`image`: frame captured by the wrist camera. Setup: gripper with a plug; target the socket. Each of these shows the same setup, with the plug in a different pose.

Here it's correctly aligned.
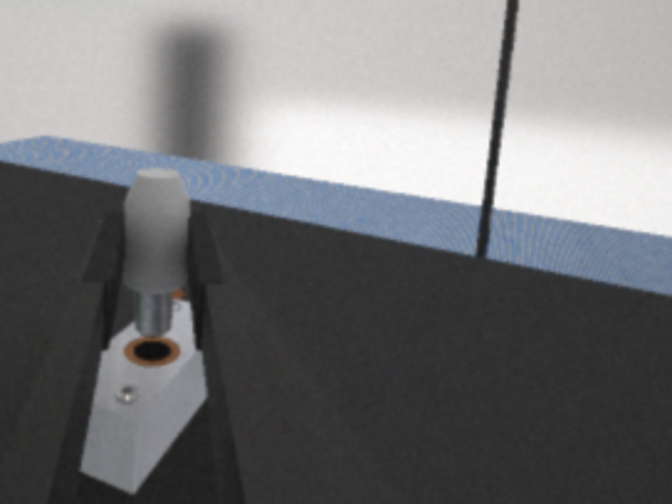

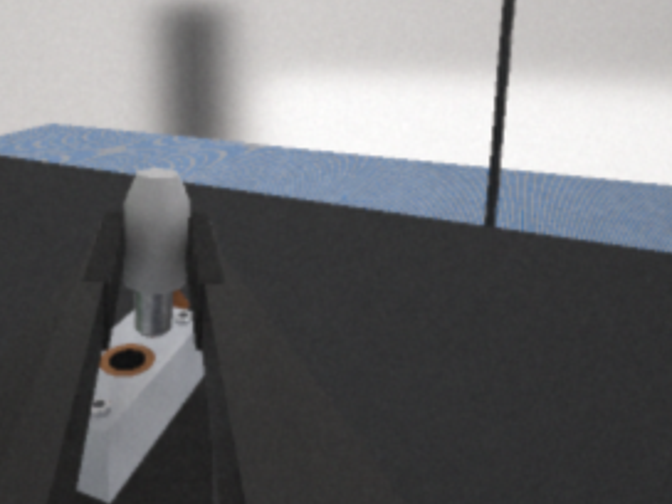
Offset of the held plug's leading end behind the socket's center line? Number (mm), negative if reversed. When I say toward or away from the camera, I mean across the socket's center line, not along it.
-3.0
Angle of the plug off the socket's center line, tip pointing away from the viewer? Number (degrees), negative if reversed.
-2
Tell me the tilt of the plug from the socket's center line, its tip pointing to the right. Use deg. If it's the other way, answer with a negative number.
-4
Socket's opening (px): (127, 359)
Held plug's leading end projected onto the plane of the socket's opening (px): (154, 363)

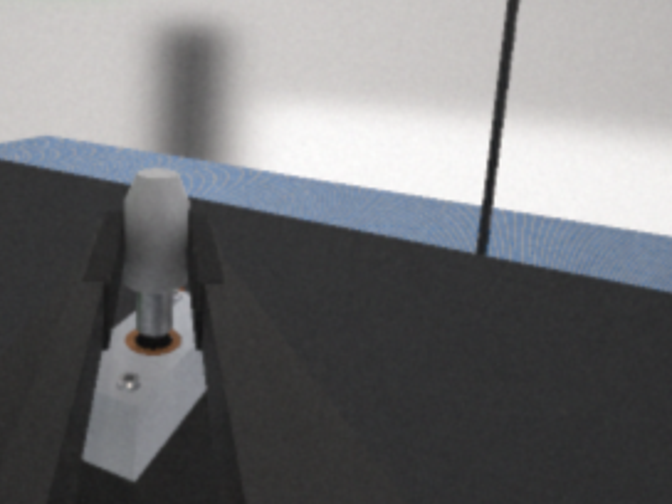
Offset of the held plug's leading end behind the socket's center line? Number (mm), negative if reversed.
0.0
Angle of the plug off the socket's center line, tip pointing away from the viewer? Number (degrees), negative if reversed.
0
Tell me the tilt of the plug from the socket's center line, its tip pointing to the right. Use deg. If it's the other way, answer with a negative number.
1
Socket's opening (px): (153, 339)
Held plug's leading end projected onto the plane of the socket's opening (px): (153, 339)

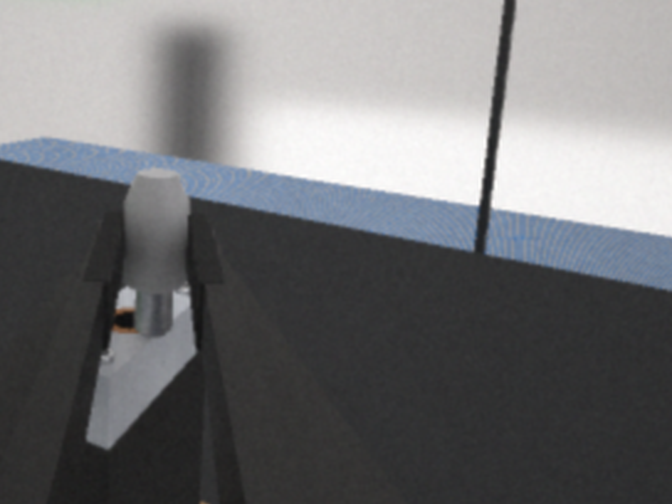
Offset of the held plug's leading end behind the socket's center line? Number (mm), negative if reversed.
-9.0
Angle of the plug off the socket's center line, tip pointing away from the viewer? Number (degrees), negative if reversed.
0
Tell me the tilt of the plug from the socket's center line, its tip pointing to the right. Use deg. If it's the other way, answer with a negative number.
0
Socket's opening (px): (130, 320)
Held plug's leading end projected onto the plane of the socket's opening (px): (153, 337)

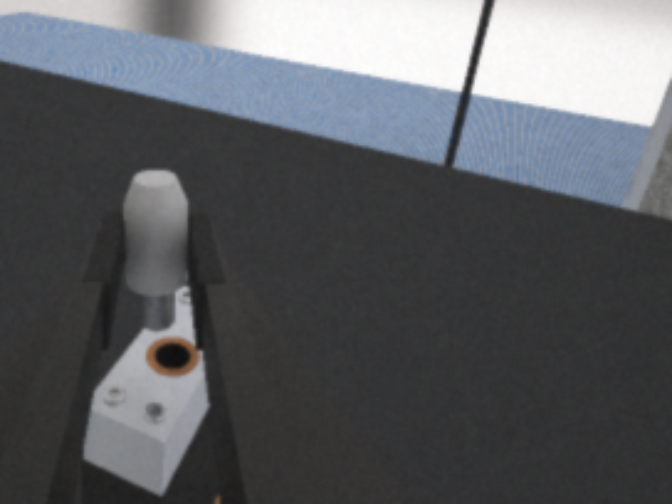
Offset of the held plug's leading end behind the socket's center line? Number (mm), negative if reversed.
-0.8
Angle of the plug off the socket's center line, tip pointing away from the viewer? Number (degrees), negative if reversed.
-3
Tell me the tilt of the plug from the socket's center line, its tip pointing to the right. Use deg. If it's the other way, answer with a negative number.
3
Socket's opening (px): (172, 355)
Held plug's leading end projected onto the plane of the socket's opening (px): (155, 357)

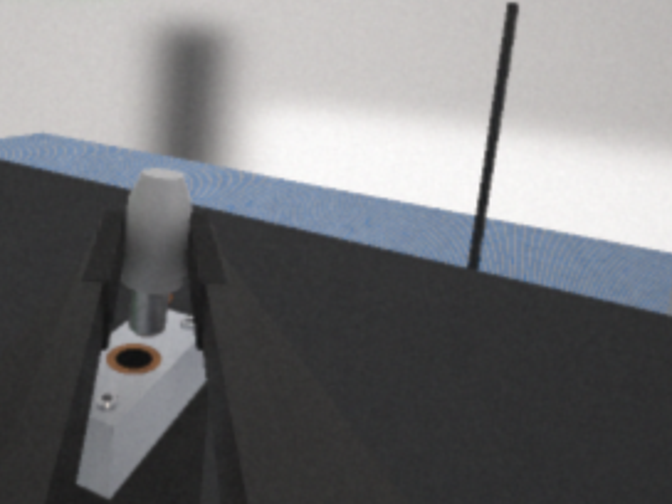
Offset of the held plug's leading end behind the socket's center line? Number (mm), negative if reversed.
-3.1
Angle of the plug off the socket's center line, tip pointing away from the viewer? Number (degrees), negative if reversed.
0
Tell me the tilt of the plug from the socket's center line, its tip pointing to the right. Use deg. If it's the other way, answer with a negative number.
-2
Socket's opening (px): (133, 358)
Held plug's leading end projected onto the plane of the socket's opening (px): (144, 365)
